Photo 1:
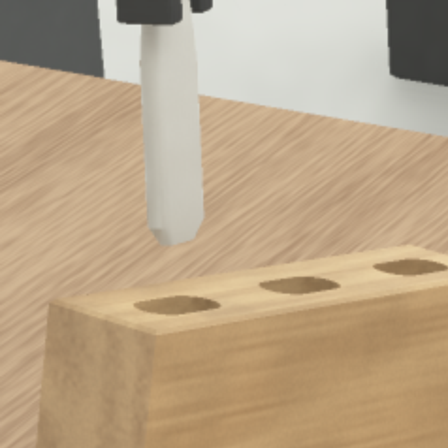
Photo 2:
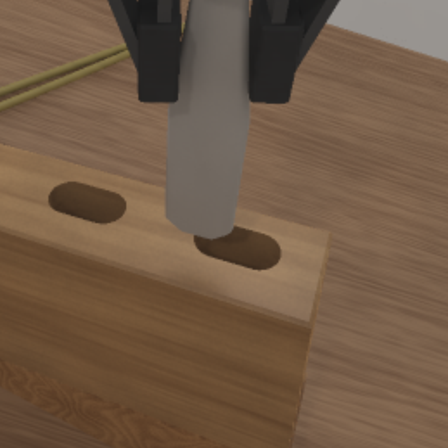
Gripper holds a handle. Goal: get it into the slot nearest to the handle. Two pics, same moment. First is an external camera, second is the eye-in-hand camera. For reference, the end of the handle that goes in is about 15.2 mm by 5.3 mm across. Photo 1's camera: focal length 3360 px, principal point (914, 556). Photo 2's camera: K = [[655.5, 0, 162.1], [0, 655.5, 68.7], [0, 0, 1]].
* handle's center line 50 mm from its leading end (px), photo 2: (213, 62)

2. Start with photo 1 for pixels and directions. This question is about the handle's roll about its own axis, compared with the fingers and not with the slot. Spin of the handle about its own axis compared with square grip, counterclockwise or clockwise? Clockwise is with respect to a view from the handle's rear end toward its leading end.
clockwise
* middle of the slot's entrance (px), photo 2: (236, 244)

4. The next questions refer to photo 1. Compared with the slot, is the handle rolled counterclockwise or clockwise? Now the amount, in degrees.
counterclockwise, 4°
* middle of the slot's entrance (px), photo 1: (177, 305)

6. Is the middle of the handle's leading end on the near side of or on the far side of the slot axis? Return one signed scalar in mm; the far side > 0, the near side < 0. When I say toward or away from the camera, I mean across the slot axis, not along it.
11

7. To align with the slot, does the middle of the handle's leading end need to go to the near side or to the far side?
near side
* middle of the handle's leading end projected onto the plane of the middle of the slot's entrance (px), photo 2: (197, 260)

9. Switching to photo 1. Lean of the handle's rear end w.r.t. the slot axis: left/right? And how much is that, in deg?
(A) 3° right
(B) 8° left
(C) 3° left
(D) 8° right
B

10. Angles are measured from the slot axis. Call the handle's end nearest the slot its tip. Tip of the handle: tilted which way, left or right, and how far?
8° to the right
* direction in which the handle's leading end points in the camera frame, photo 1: [-0.02, 0.96, 0.29]
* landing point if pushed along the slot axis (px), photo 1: (171, 292)
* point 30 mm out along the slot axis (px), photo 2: (244, 149)
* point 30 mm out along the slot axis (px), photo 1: (192, 159)
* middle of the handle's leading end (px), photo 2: (197, 229)
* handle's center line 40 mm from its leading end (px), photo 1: (167, 45)
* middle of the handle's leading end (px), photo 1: (176, 241)

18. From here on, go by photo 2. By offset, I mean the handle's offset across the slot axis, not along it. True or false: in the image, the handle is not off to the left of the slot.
False

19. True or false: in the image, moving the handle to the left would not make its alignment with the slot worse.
False
